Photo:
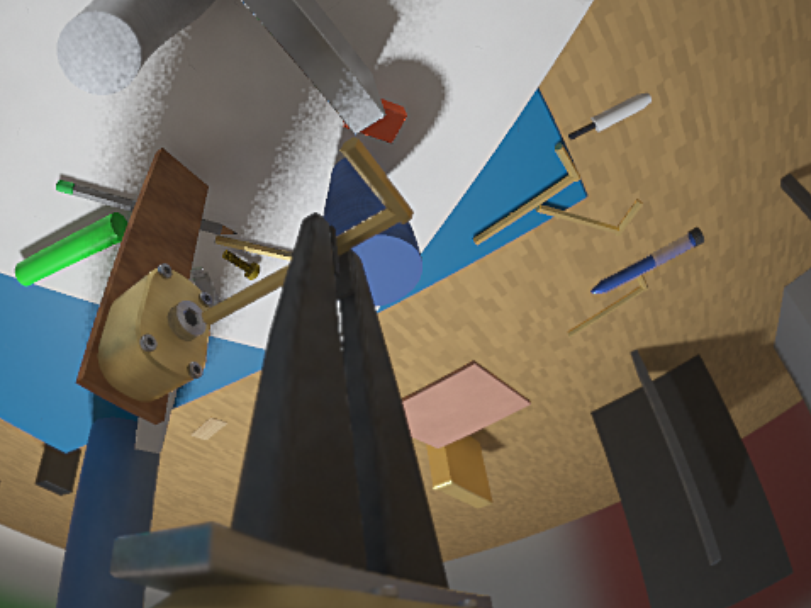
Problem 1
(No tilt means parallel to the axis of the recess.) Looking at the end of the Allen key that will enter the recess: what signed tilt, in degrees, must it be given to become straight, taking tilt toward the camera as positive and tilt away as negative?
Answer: -3°

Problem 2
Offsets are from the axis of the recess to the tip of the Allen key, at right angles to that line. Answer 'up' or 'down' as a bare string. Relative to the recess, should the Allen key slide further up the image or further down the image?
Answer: up

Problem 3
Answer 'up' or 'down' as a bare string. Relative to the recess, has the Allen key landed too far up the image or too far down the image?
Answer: down

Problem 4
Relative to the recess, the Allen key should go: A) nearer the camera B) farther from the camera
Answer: A

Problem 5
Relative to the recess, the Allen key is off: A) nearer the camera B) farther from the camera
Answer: B

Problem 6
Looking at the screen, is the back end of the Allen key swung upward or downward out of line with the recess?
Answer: downward
